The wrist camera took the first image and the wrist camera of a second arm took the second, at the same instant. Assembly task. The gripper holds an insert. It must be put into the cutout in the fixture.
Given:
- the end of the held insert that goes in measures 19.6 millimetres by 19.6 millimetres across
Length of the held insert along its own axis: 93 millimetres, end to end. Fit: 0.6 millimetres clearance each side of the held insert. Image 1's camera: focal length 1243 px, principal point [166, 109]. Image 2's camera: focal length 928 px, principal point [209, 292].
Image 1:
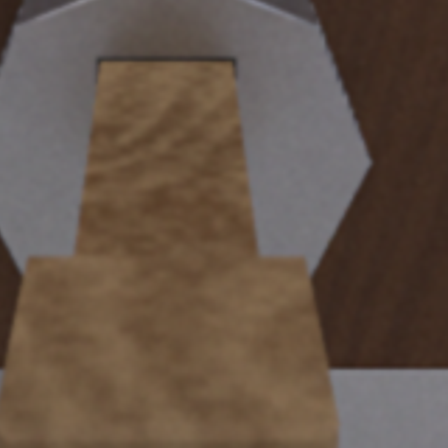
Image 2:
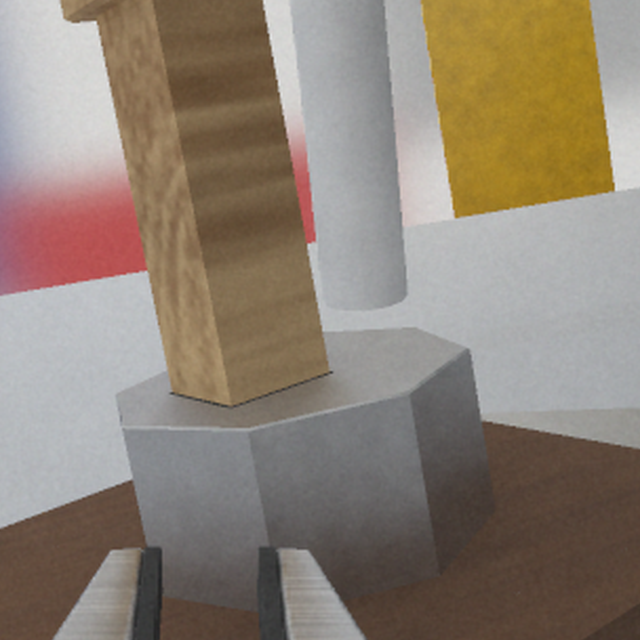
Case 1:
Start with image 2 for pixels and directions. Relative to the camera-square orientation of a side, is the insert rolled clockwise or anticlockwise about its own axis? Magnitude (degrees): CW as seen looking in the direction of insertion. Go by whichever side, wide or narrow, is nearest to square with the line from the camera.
31.0° anticlockwise
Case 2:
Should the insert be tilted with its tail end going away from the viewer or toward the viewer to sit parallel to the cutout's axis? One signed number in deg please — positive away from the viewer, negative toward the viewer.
0.0
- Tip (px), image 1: [166, 121]
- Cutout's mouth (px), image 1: [166, 121]
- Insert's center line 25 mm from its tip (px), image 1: [166, 195]
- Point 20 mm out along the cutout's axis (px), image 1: [166, 178]
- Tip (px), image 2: [249, 382]
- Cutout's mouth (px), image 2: [249, 383]
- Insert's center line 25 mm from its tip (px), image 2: [221, 238]
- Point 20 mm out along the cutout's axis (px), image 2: [227, 268]
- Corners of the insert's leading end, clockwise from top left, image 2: [172, 392], [264, 362], [329, 371], [231, 406]
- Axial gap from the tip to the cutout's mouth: 0.2 mm
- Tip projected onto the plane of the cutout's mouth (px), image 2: [249, 383]
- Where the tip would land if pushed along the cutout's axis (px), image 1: [166, 121]
